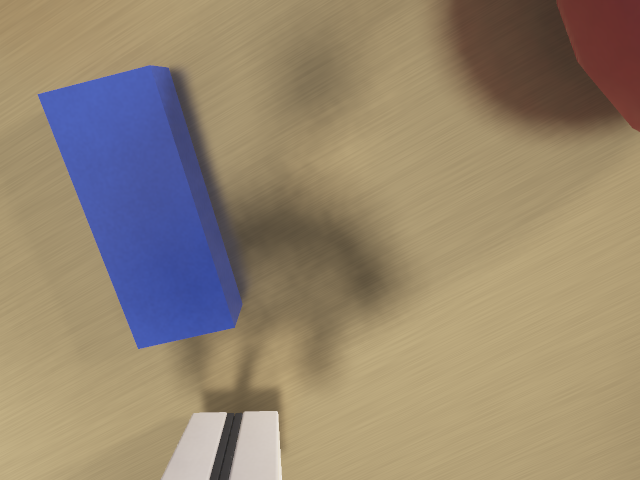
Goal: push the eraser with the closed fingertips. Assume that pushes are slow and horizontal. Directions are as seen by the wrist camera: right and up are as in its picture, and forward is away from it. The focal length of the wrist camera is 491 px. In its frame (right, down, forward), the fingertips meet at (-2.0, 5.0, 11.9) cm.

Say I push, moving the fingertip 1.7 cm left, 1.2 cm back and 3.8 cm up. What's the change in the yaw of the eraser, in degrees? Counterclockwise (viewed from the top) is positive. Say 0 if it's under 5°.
-13

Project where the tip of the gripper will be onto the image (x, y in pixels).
(151, 294)

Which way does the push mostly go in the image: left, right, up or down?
up
